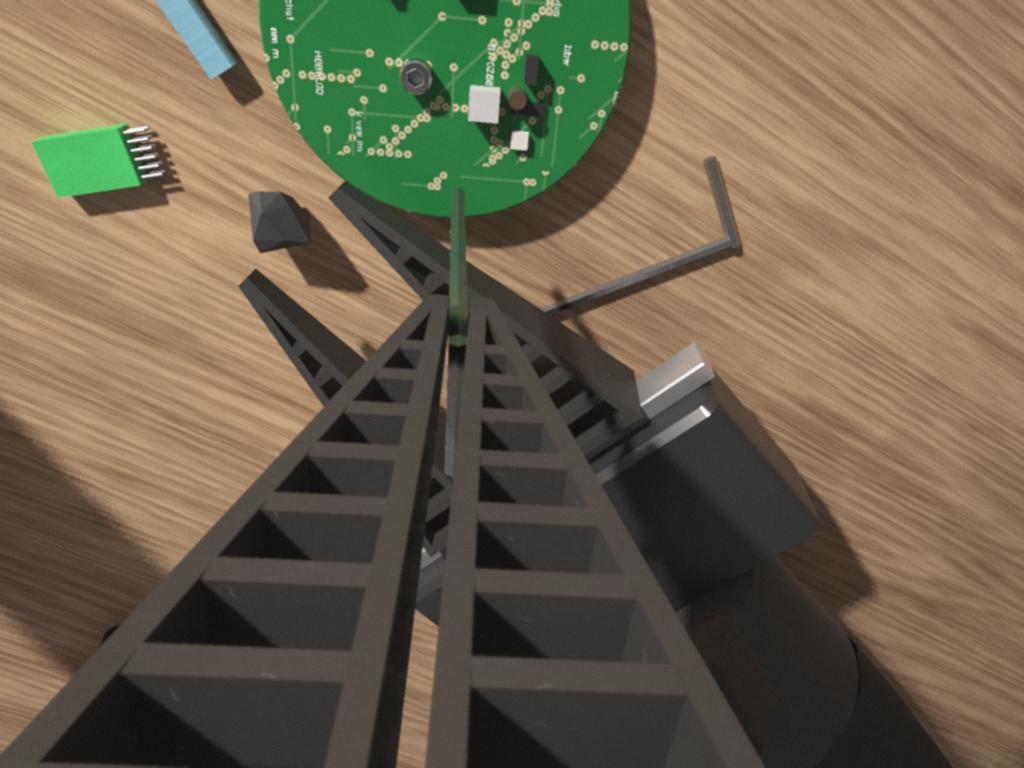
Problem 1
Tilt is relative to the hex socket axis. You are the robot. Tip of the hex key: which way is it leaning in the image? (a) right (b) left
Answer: b

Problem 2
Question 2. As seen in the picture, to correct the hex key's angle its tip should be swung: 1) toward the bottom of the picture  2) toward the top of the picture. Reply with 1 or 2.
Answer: 1

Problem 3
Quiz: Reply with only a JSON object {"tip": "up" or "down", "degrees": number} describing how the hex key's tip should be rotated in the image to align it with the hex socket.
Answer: {"tip": "down", "degrees": 2.2}

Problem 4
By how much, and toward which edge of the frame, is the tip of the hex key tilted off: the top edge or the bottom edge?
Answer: 2.2° toward the top edge

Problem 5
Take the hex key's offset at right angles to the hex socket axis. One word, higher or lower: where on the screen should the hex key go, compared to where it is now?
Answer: higher

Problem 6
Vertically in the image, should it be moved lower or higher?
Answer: Higher

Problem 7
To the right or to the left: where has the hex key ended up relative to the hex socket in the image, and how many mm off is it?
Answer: To the right, 10.9 mm
